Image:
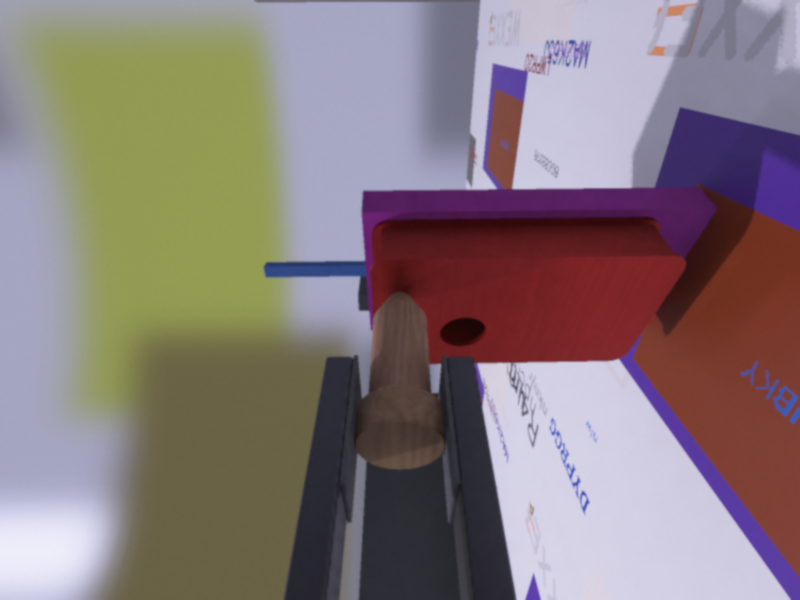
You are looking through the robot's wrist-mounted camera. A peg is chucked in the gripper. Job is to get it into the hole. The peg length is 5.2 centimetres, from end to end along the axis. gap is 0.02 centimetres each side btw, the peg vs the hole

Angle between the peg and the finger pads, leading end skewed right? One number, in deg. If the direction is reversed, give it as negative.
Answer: 0
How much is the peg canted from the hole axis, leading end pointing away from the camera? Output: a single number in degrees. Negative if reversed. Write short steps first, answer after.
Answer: If it were straight, the peg would be seen about 47° from end-on
It's seen about 40° from end-on
Its tail end leans 47 - 40 = 7° closer to the camera, so its leading end points farther from the camera
=> +7
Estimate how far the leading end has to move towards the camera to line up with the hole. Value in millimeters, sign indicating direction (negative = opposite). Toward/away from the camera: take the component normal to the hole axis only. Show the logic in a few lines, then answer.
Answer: Leading end at (400, 300), hole at (462, 332)
Gap along the axis ≈ 1.7 mm
Pushed straight in, it lands at (399, 297)
Its miss has a component of 41.0 px closer to the camera
Scale that way ≈ 1.88 px/mm
Offset = 41.0 / 1.88 = 21.8 mm
=> -21.8
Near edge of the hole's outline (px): (462, 317)
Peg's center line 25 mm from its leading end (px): (400, 358)
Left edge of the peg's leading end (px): (388, 302)
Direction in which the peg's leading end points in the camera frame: [0.00, -0.64, 0.77]
